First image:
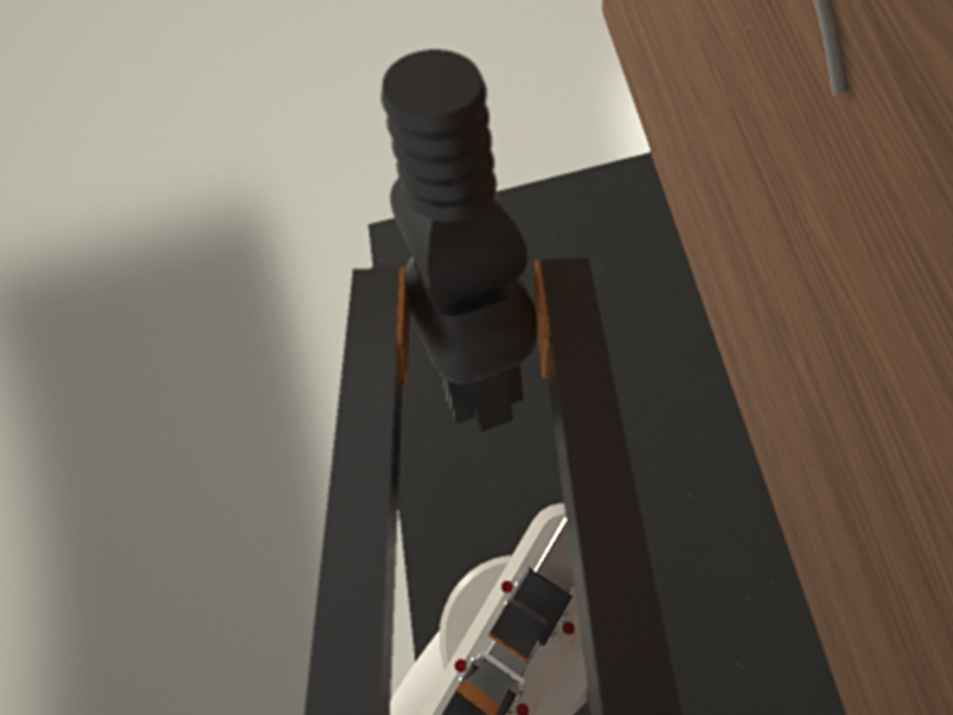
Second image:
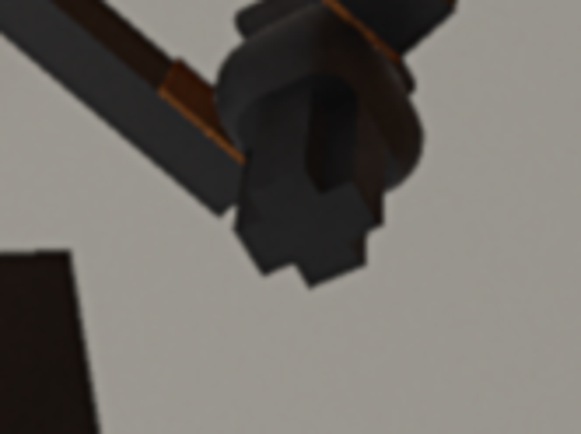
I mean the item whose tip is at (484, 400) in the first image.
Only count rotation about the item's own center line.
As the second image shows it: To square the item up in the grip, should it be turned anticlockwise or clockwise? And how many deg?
19° anticlockwise
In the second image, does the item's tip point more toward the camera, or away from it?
Toward
